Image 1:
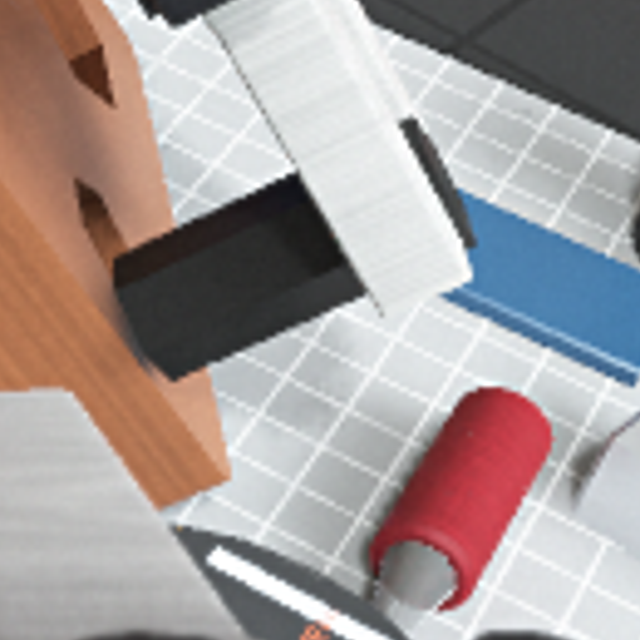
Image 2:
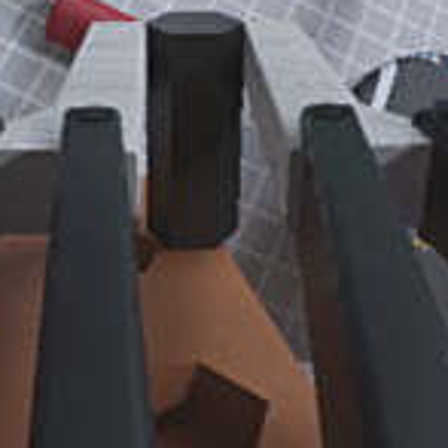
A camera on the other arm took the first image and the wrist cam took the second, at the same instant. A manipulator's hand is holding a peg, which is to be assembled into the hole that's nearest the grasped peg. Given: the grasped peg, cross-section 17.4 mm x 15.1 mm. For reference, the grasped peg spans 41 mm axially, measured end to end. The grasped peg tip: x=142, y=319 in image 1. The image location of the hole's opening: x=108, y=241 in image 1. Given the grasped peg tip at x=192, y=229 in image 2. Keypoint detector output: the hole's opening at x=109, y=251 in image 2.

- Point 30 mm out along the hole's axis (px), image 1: x=318, y=140
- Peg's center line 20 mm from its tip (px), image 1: x=287, y=252
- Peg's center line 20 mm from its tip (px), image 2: x=194, y=132
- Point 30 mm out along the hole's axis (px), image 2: x=105, y=101
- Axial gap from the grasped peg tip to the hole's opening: 2.2 mm
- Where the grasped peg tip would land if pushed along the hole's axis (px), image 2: x=192, y=239
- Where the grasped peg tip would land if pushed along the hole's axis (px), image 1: x=126, y=327
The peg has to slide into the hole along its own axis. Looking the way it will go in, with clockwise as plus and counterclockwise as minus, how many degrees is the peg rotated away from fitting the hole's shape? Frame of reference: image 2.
+14°
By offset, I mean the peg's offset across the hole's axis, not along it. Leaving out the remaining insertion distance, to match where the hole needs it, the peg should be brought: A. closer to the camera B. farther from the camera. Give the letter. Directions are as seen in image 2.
A
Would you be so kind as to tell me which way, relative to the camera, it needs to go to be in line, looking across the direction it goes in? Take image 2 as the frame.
Toward the camera
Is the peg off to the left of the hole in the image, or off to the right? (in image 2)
It's off to the right.
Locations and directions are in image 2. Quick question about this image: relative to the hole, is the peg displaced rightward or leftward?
It's displaced rightward.
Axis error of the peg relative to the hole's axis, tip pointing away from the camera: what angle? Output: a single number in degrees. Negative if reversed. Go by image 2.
0
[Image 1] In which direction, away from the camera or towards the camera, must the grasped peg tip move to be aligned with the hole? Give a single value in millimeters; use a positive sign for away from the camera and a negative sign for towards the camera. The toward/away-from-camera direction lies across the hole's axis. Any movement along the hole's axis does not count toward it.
11.7
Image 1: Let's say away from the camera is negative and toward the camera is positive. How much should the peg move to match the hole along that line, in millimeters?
-11.7 mm
